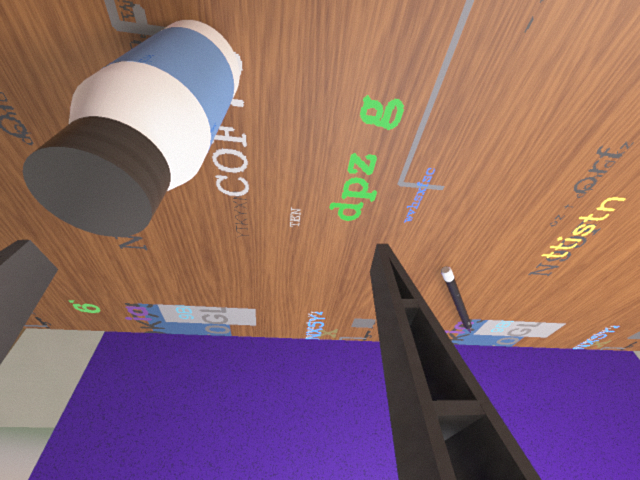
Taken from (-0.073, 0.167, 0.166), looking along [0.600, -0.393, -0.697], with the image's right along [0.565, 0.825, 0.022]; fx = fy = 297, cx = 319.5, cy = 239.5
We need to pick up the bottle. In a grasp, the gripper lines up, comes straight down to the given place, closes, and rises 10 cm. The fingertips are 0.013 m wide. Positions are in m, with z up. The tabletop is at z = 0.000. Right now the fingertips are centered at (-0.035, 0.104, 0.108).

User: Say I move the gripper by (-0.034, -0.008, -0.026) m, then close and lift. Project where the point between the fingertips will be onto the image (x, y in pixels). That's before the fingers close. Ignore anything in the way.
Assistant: (123, 139)

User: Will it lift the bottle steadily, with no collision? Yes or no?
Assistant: Yes
